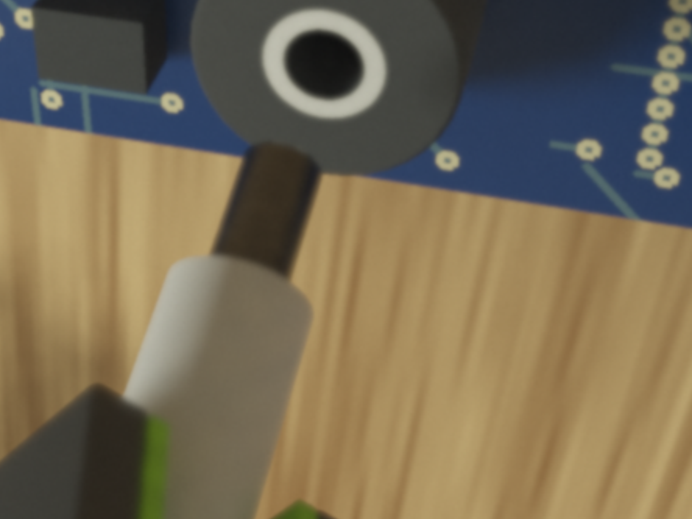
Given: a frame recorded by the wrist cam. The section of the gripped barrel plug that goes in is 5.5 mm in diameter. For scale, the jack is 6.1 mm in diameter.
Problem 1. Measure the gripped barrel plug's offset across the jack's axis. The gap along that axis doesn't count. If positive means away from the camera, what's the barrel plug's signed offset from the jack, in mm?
+2 mm
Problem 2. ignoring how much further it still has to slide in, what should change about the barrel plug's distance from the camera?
make it closer
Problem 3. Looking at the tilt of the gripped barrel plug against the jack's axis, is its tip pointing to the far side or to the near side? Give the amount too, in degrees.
Near side, 19°
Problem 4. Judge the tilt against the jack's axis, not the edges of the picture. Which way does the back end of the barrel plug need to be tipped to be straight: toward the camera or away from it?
The back end needs to be tipped toward the camera.
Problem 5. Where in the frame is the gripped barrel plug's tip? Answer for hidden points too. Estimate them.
[285, 157]
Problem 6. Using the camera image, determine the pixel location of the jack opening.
[323, 65]
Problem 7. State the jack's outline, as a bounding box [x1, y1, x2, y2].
[282, 27, 365, 100]
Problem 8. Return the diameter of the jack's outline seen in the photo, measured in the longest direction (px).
85 px
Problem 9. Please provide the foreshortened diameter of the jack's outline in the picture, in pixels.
70 px
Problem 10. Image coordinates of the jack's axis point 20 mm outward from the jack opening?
[250, 237]
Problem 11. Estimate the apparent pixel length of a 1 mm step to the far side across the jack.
11.6
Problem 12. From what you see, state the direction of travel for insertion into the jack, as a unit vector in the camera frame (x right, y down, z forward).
[0.25, -0.59, 0.76]
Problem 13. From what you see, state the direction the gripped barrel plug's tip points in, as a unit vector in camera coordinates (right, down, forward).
[0.27, -0.81, 0.51]
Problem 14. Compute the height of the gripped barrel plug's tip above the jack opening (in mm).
9 mm
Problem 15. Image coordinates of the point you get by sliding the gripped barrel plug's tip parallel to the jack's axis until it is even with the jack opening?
[316, 84]
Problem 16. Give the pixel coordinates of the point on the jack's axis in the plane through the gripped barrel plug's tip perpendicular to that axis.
[292, 137]
